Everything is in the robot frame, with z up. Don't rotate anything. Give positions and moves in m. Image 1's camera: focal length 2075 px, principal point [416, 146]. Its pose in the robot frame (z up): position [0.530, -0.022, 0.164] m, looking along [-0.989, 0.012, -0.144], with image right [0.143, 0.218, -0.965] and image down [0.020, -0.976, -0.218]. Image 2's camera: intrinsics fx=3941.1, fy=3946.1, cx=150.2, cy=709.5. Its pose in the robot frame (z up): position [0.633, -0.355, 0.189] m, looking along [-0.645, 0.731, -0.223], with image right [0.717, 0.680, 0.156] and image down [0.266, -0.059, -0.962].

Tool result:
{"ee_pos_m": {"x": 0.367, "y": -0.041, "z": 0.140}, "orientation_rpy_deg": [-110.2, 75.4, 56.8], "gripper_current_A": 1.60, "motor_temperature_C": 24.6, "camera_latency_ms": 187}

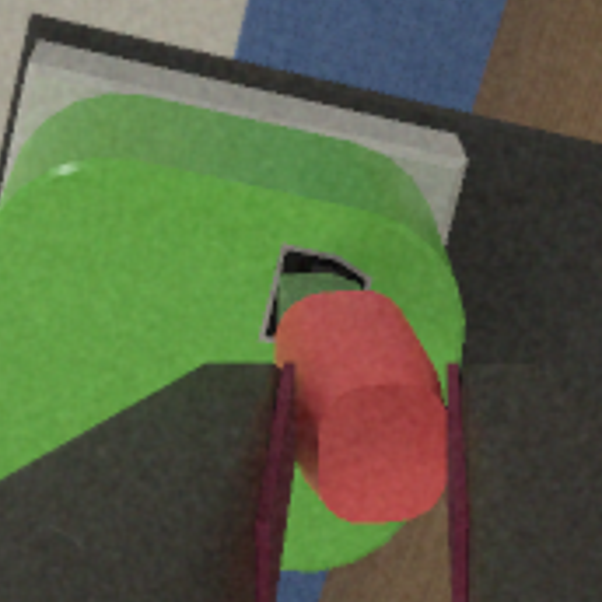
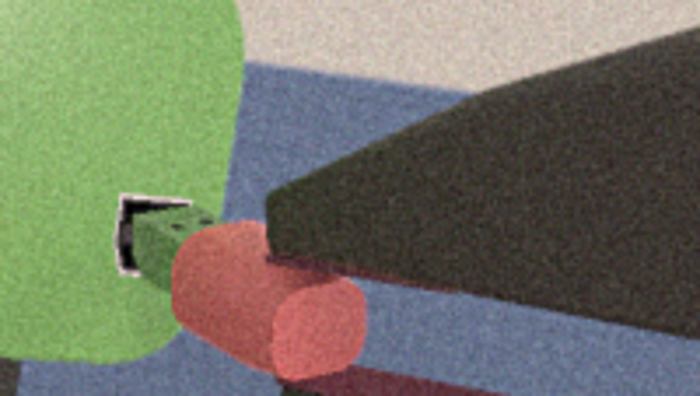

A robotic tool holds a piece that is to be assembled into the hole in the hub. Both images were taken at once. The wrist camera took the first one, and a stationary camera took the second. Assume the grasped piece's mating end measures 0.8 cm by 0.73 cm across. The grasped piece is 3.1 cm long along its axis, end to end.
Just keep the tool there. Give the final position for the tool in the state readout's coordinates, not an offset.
{"x": 0.367, "y": -0.041, "z": 0.140}
